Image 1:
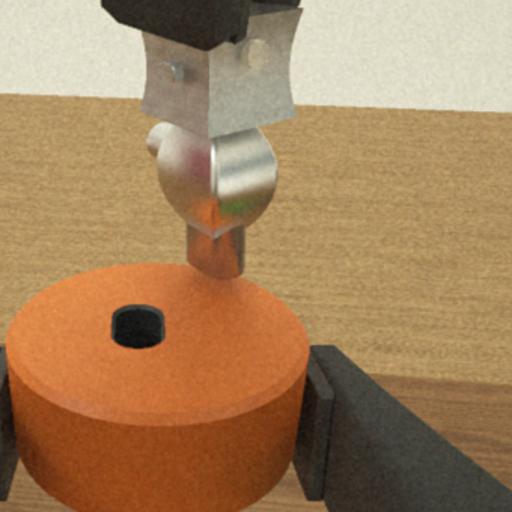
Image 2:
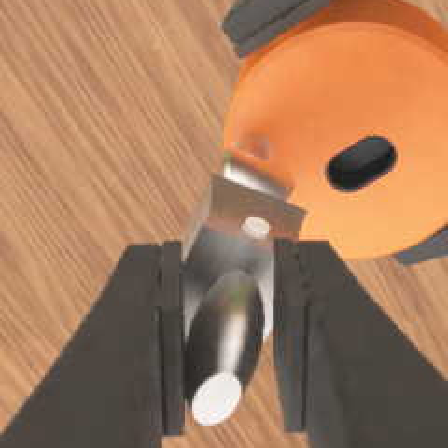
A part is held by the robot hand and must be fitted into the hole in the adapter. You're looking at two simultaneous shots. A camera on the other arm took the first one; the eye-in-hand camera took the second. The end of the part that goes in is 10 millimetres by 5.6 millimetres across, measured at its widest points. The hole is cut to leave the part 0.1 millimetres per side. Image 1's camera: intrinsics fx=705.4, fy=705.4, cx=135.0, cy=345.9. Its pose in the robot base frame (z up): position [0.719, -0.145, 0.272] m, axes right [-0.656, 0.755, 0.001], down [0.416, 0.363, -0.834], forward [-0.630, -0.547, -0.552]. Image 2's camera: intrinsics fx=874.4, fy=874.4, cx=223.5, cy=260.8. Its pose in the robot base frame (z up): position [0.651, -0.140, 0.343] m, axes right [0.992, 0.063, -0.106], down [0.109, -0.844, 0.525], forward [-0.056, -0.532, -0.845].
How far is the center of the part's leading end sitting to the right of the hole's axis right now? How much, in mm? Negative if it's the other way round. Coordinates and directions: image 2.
-16.8

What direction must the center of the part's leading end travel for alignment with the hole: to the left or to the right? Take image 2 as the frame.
right

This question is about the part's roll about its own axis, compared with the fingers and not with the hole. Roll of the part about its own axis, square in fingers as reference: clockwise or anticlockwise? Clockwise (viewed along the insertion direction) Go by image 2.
clockwise

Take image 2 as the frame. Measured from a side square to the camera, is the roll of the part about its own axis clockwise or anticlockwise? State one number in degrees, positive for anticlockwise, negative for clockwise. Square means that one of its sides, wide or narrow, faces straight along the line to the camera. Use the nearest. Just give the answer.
-17

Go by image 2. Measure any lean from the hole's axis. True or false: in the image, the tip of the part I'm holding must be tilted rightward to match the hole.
True

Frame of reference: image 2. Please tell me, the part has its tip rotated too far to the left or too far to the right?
Too far to the left.

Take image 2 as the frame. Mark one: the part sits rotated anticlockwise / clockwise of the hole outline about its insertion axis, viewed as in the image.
anticlockwise

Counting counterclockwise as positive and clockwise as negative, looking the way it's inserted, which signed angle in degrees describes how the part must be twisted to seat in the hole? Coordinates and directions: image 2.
-30°

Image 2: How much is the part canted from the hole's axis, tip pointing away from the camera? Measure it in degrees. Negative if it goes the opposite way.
-2

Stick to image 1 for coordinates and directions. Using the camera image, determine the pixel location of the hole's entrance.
(138, 325)

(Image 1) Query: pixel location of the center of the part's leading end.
(215, 265)

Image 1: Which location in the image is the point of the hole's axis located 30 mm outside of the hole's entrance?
(138, 75)

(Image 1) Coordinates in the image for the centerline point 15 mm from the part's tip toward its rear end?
(215, 160)

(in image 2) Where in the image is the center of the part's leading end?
(245, 160)

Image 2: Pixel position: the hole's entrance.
(360, 164)

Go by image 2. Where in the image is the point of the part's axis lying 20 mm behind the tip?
(236, 235)

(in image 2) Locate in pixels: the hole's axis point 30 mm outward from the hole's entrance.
(363, 277)

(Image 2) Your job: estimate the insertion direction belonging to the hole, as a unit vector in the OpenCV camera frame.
[0.12, -0.53, 0.84]

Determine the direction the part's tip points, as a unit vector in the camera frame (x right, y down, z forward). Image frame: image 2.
[0.08, -0.57, 0.82]

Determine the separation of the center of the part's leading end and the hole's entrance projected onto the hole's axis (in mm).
2.1

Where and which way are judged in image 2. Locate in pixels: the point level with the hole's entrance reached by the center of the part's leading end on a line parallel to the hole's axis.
(247, 154)

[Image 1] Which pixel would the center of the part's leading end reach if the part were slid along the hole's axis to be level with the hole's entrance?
(214, 278)

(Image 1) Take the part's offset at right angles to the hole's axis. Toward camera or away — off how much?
13.6 mm away from the camera.

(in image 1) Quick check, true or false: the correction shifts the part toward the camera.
True
